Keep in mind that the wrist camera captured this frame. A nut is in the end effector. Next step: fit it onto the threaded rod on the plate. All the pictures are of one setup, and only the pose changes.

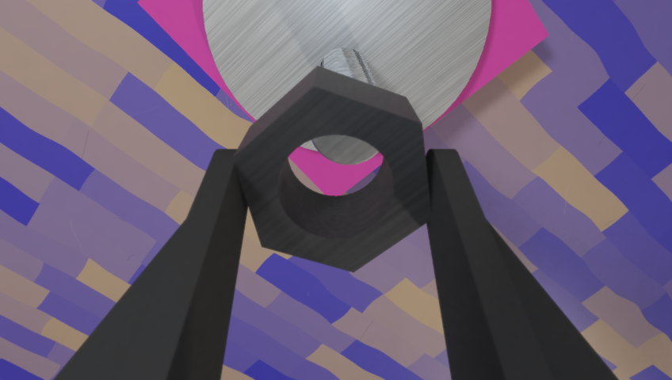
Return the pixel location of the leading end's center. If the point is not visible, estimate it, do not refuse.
[335, 153]
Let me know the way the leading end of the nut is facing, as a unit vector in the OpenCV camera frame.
[0.00, -0.46, 0.89]

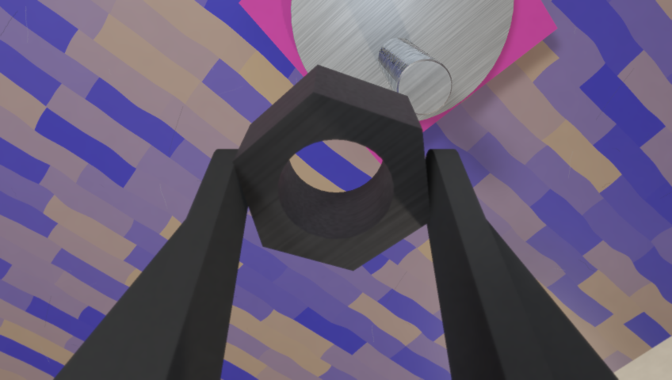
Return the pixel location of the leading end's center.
[336, 151]
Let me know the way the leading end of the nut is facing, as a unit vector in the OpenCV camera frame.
[0.00, -0.51, 0.86]

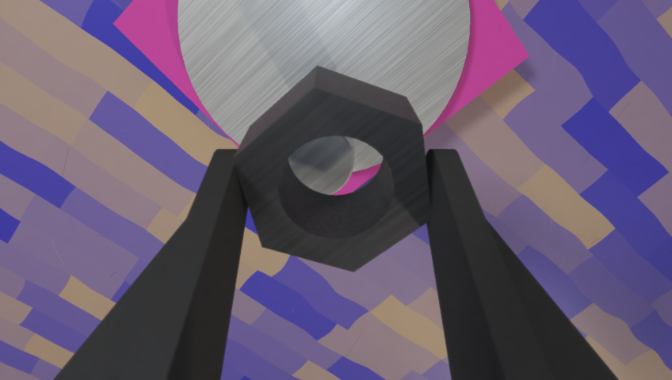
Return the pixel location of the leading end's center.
[335, 152]
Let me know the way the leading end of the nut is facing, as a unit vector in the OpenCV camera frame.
[-0.01, -0.47, 0.88]

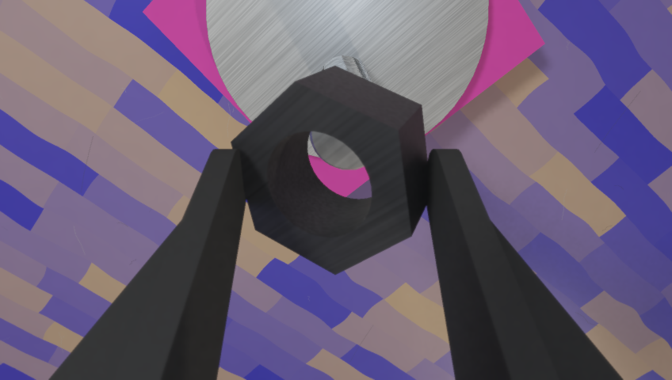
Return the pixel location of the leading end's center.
[351, 155]
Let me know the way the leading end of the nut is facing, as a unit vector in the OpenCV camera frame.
[0.39, -0.40, 0.83]
